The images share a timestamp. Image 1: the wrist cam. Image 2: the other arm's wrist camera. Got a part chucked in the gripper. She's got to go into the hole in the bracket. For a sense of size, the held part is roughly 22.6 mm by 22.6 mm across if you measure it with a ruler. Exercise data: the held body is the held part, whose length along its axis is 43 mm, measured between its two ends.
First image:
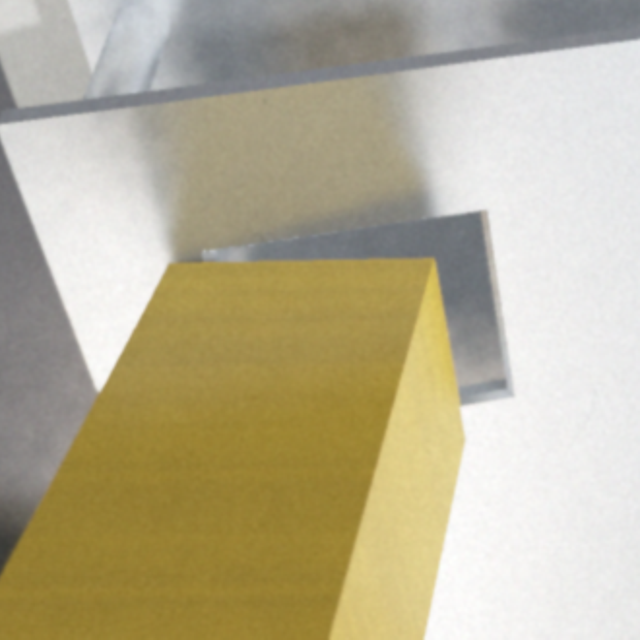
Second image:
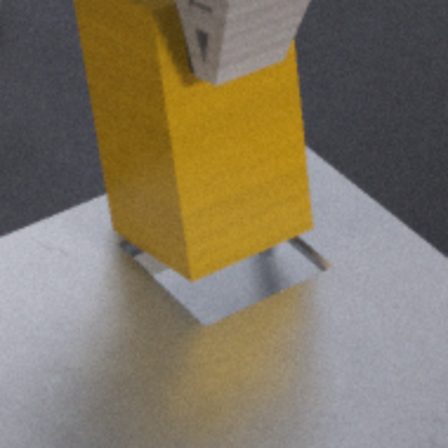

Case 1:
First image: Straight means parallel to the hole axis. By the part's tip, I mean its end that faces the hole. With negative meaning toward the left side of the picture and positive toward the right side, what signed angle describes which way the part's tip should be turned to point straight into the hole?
-11°
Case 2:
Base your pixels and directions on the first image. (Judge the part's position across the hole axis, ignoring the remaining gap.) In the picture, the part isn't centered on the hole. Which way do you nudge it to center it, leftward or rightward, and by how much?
Rightward, 3.7 mm
